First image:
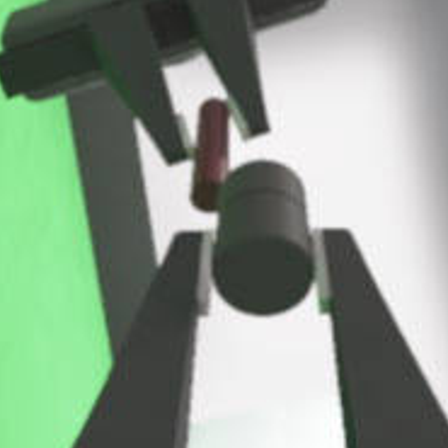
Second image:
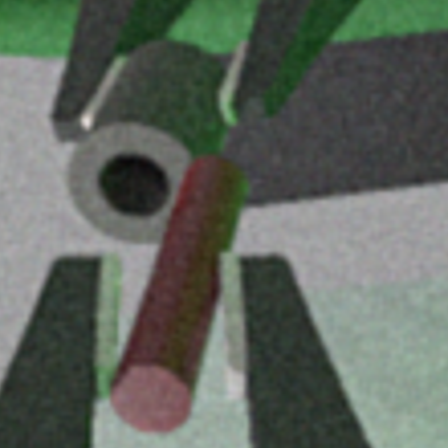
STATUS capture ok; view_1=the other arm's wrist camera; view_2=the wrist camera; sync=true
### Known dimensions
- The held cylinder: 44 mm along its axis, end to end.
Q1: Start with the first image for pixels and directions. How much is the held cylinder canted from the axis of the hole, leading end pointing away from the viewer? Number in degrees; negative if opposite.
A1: 0
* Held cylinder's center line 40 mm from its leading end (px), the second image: (158,374)
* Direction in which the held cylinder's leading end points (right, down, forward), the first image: [0.04, 0.40, -0.92]
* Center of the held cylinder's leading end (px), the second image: (215,184)
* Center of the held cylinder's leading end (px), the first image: (209,197)
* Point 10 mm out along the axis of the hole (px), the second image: (116,224)
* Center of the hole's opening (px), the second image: (134,185)
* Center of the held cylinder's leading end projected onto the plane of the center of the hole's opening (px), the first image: (208,200)
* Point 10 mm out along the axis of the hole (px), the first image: (262,174)
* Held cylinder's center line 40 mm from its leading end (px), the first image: (213,118)
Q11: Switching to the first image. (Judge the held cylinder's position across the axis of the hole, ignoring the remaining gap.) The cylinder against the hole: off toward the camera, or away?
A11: away
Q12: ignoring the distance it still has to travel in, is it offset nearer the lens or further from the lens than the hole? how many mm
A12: further from the lens, 1.2 mm
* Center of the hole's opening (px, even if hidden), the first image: (262,197)
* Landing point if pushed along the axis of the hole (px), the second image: (217,179)
